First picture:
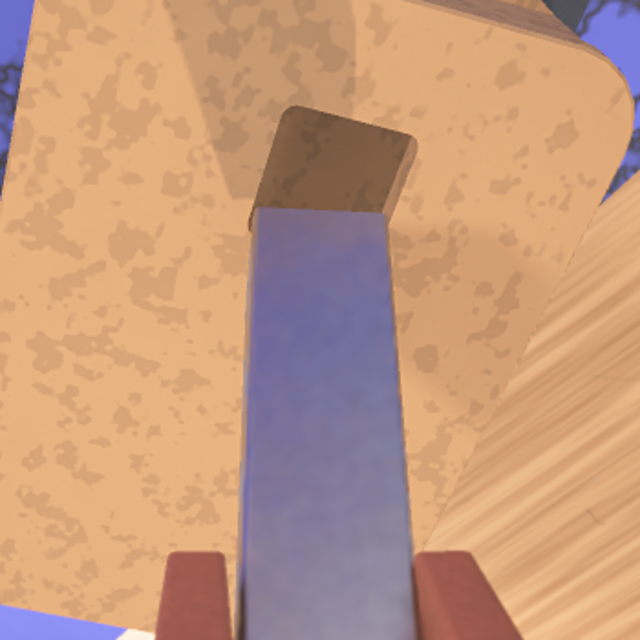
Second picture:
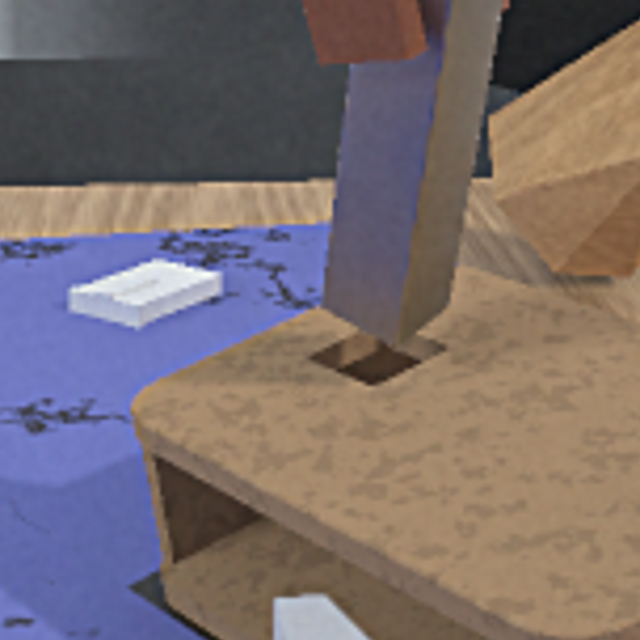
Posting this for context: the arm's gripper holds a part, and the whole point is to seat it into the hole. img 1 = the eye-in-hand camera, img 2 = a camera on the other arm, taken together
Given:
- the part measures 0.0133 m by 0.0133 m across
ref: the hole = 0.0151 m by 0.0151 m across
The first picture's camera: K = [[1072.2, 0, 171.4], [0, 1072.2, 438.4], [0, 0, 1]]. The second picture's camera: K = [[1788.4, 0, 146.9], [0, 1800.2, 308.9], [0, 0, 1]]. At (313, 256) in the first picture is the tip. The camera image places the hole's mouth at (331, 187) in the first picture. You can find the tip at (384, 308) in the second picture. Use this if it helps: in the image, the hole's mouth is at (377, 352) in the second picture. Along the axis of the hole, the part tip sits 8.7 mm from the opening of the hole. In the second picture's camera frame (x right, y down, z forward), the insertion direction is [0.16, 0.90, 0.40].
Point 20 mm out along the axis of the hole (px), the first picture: (354, 268)
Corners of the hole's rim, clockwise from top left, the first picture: (285, 101), (423, 137), (372, 265), (244, 233)
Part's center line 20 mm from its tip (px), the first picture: (316, 406)
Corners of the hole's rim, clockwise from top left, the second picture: (304, 357), (382, 320), (452, 347), (372, 387)
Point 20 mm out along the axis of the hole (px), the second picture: (361, 223)
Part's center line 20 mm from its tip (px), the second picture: (402, 189)
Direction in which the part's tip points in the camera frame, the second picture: [-0.04, 0.79, 0.62]
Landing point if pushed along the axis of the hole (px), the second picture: (391, 364)
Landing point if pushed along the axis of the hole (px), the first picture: (305, 221)
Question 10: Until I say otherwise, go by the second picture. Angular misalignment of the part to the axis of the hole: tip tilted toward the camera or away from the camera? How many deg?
Away, 13.9°
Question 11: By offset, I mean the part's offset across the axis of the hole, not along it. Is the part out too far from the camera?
No
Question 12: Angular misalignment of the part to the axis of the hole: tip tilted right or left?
Left
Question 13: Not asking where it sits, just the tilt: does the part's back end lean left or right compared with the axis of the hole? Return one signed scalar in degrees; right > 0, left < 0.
12.2
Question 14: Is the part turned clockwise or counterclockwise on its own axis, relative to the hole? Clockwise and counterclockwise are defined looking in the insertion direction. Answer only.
Counterclockwise
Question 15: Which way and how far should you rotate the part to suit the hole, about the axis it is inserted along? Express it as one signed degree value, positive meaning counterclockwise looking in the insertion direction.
-13.2°
